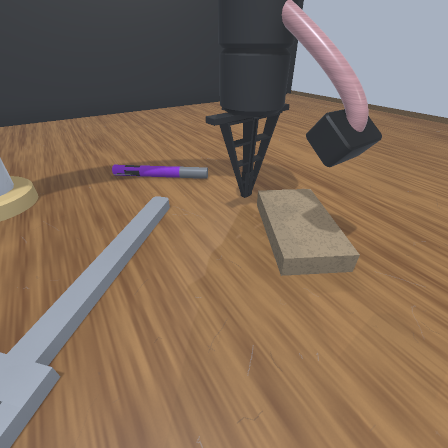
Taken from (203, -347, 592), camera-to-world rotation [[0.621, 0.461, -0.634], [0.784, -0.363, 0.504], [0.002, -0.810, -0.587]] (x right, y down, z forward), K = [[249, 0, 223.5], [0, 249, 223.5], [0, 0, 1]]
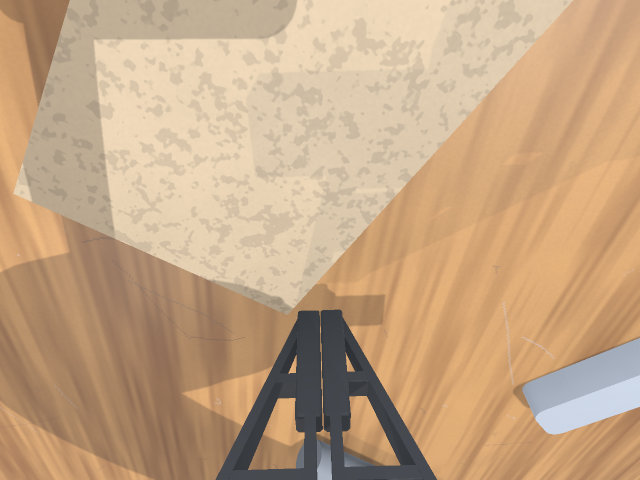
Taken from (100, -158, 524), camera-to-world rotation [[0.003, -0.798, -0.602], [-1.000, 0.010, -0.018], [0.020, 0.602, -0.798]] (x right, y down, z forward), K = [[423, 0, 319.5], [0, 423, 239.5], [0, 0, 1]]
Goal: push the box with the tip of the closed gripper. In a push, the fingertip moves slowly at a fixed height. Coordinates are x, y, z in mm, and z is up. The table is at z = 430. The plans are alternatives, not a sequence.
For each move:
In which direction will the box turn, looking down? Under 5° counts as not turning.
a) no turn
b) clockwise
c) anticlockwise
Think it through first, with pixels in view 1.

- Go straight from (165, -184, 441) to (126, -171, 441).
Center of mass: (298, 225)
Path: (358, 283) to (324, 249)
The line of the push goes through the center of mass.
That leaves almost no lever to turn it.
Answer: a

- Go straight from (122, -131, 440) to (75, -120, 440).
Center of mass: (298, 225)
Path: (343, 231) to (310, 208)
Looking along the push, its line passes 34 mm right of the center of mass.
Pushing on the right turns it counterclockwise.
Answer: c

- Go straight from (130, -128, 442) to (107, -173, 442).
Center of mass: (298, 225)
Path: (352, 232) to (305, 239)
Looking along the push, its line passes 25 mm left of the center of mass.
Pushing on the left turns it clockwise.
Answer: b

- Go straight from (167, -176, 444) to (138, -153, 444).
Center of mass: (298, 225)
Path: (366, 276) to (347, 245)
Looking along the push, its line passes 36 mm right of the center of mass.
Pushing on the right turns it counterclockwise.
Answer: c

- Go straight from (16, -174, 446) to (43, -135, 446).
Center of mass: (298, 225)
Path: (241, 198) to (280, 196)
Looking along the push, its line passes 49 mm left of the center of mass.
Pushing on the left turns it clockwise.
Answer: b
